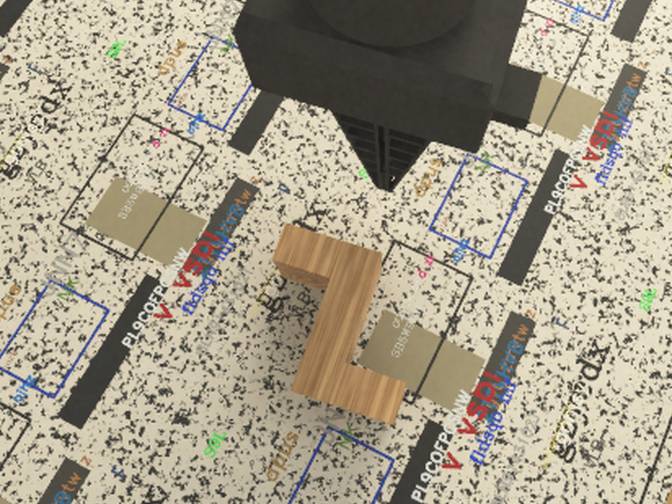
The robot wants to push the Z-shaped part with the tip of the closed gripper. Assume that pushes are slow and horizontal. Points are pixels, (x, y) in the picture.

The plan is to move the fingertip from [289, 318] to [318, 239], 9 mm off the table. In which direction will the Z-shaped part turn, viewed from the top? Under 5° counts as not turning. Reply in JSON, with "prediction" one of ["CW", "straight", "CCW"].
{"prediction": "CW"}
